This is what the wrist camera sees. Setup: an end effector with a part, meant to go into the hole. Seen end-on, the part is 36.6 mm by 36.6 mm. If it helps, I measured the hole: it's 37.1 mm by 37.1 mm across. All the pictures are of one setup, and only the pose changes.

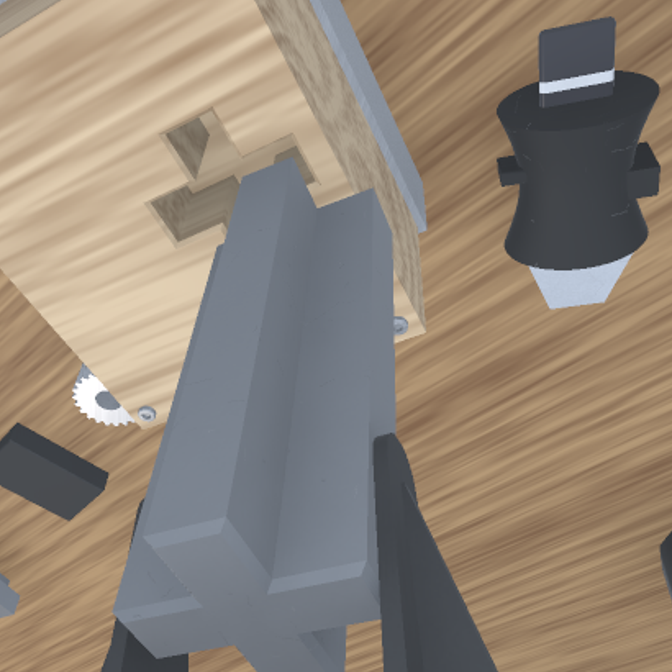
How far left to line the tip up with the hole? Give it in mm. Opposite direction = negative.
18

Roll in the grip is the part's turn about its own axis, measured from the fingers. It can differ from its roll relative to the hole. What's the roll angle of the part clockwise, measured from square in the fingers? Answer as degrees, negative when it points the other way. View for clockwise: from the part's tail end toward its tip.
0

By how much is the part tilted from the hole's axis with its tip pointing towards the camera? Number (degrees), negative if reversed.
-2

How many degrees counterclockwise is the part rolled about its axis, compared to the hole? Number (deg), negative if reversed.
-3

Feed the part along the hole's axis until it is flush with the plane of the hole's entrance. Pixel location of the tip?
[306, 209]

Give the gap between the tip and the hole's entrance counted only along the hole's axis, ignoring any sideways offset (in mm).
12 mm

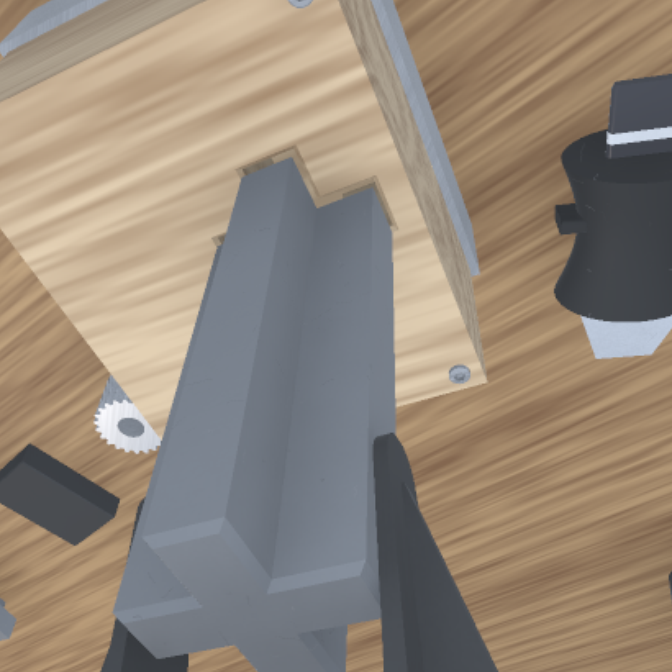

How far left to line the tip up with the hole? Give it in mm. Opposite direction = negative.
0

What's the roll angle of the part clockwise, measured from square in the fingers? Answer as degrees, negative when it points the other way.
0

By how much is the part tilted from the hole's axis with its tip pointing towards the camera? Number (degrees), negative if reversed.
-1

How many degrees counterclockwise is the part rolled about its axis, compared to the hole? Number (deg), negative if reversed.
0

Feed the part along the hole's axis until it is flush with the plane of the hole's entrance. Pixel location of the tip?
[304, 233]

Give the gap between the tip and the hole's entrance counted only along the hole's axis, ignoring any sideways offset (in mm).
1 mm

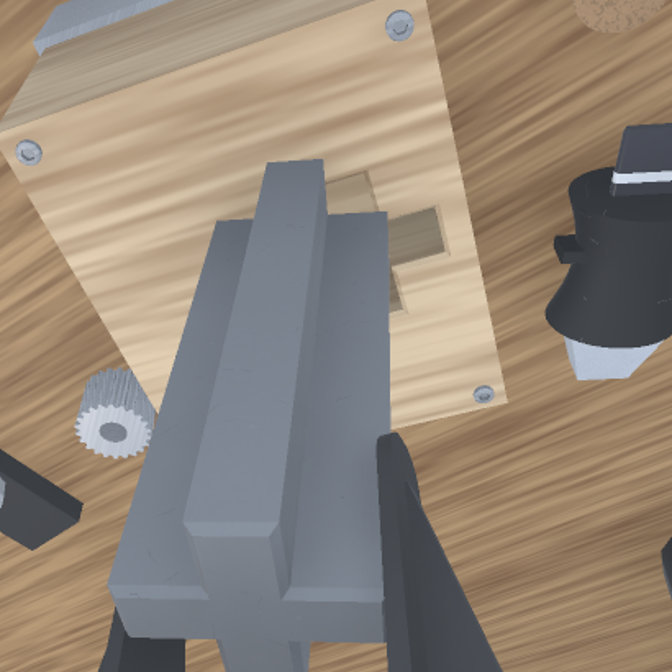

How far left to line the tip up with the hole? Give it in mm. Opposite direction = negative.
-12

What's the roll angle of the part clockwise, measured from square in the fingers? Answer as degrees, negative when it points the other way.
19

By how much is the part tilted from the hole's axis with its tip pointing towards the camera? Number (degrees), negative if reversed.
-1

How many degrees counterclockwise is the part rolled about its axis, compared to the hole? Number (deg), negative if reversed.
-12

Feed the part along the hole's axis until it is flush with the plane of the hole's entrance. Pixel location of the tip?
[303, 231]

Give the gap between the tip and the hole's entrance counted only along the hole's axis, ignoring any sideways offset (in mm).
2 mm

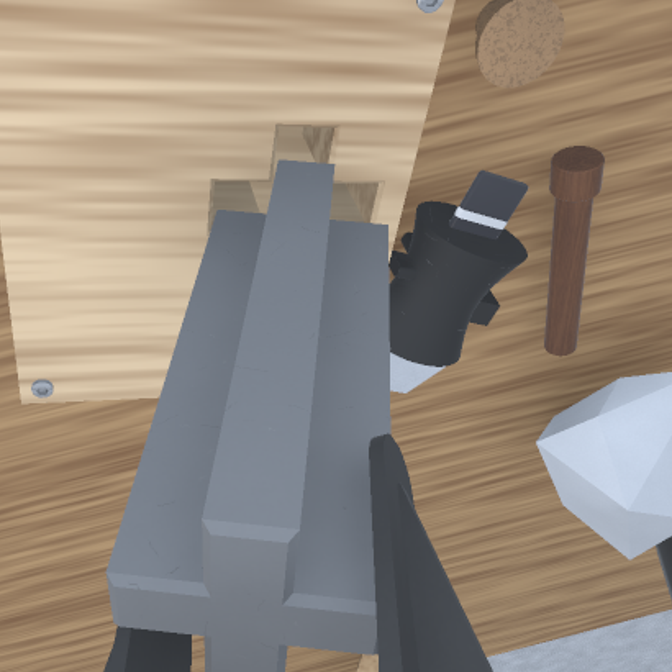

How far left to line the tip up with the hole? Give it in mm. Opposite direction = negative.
-1

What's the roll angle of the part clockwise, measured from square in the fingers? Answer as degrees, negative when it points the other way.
28

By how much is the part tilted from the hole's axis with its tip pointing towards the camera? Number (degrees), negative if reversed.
-8

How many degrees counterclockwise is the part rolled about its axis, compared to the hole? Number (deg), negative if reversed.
4

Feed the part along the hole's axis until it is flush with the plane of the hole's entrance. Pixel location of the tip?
[294, 220]

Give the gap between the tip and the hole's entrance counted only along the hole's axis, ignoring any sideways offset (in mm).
7 mm

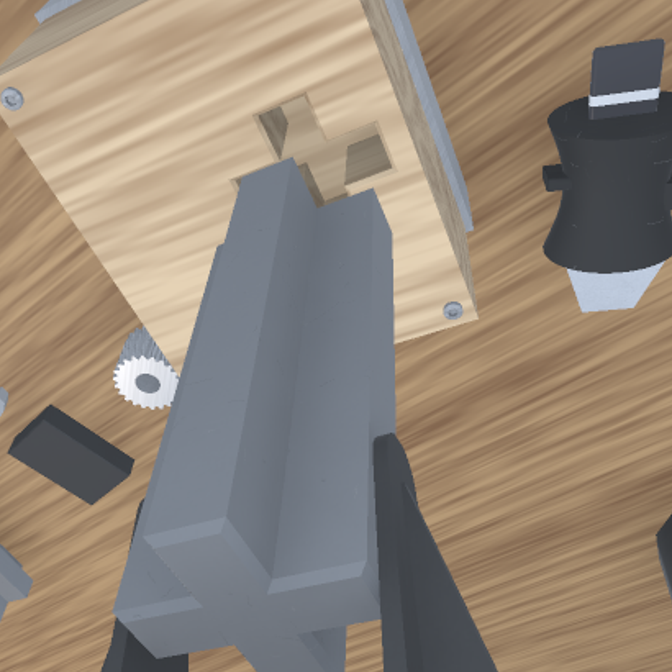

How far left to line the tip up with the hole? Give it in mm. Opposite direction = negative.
0

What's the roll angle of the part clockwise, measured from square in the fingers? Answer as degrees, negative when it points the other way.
0

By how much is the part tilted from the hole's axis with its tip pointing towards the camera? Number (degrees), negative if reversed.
0

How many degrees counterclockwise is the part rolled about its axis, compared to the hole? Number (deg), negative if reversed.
0

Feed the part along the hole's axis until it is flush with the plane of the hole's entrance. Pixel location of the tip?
[312, 176]

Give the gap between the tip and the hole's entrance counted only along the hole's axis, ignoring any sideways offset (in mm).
29 mm

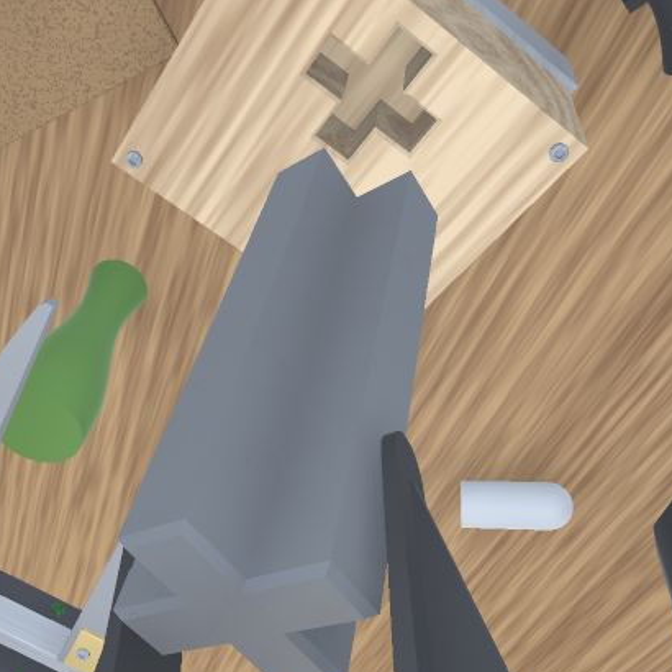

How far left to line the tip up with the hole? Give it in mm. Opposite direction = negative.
1

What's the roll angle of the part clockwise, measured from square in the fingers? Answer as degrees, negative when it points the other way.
-10

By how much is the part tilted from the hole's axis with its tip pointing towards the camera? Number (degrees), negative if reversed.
5

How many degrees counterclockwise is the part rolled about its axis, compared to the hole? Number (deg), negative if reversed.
-21

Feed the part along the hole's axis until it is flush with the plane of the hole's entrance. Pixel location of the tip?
[371, 112]

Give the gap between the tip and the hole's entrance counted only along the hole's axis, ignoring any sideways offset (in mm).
69 mm

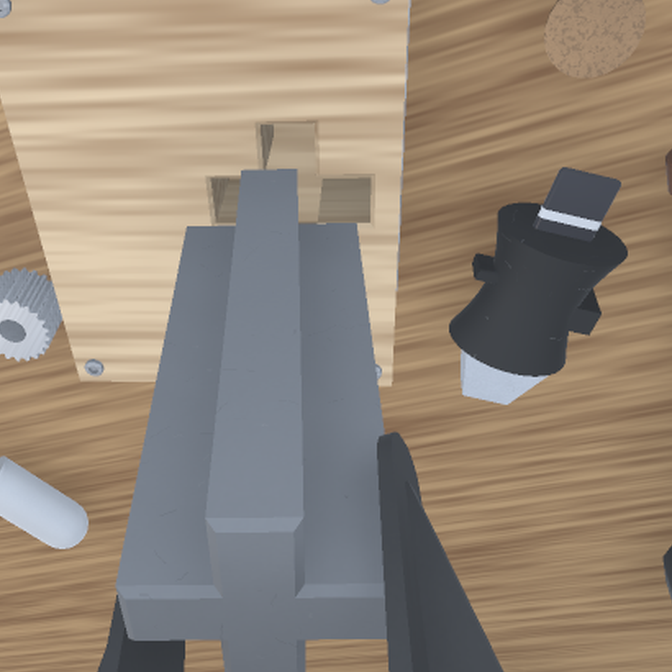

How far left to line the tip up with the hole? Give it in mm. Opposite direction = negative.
-2

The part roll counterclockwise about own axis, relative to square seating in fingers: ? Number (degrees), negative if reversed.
-23

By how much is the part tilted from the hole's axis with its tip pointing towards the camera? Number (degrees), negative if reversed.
-2

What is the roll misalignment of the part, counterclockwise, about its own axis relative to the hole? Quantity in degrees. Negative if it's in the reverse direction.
-2

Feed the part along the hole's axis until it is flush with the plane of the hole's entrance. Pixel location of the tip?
[279, 209]

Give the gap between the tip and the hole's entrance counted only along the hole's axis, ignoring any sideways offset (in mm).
16 mm

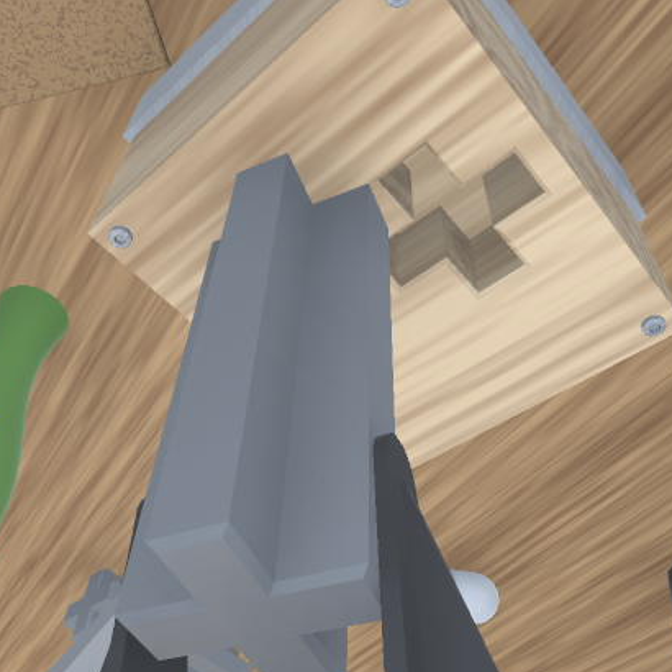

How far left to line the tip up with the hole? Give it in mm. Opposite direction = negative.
-33

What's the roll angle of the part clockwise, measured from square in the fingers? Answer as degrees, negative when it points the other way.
0

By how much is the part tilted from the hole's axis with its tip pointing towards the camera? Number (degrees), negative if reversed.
0

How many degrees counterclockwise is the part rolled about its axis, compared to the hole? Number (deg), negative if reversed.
-18

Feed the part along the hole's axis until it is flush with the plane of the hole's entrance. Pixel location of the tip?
[299, 228]

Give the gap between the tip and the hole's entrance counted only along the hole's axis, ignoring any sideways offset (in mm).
2 mm
